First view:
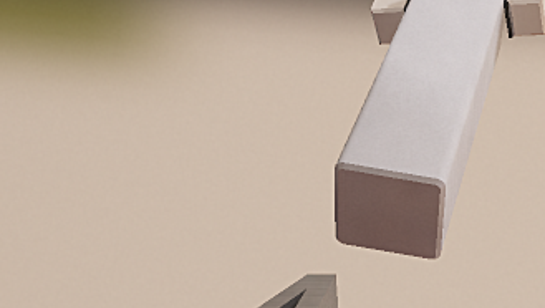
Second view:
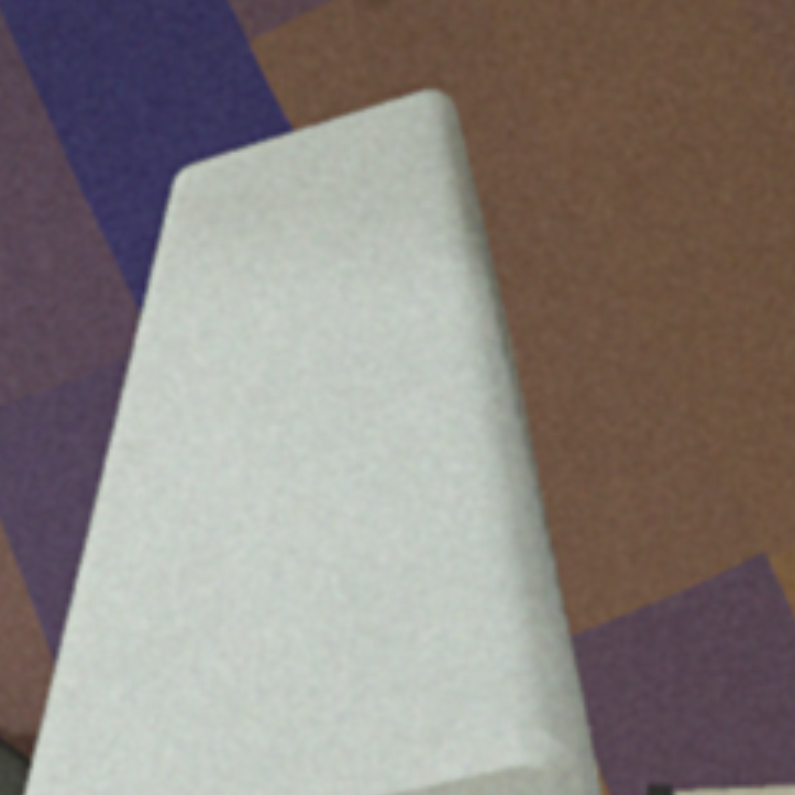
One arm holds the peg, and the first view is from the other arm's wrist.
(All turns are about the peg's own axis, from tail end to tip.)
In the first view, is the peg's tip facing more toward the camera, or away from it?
toward
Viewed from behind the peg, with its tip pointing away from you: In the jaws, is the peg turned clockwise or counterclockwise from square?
counterclockwise
